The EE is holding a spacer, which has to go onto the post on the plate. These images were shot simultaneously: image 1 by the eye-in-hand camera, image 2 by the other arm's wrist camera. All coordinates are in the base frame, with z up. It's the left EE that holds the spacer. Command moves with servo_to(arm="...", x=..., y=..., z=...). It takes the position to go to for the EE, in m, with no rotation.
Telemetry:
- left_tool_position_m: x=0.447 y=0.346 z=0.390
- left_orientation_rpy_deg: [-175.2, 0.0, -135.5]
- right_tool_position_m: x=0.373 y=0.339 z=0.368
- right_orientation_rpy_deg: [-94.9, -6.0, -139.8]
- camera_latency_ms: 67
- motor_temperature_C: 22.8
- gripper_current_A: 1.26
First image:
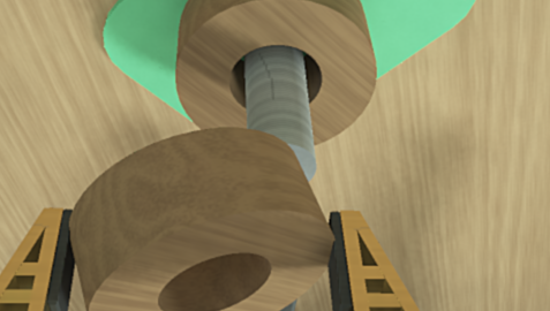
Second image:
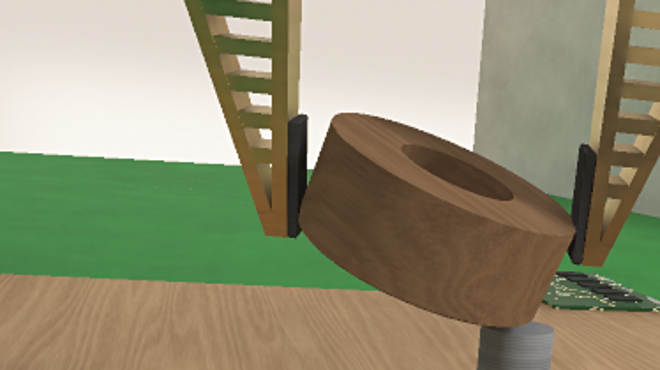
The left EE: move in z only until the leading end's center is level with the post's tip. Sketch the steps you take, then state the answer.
Now at x=0.447 y=0.346 z=0.390
Move by x=0.000 y=0.000 z=-0.009
x: 0.447 + 0.000 = 0.447
y: 0.346 + 0.000 = 0.346
z: 0.390 - 0.009 = 0.381
Answer: servo_to(arm="left", x=0.447, y=0.346, z=0.381)
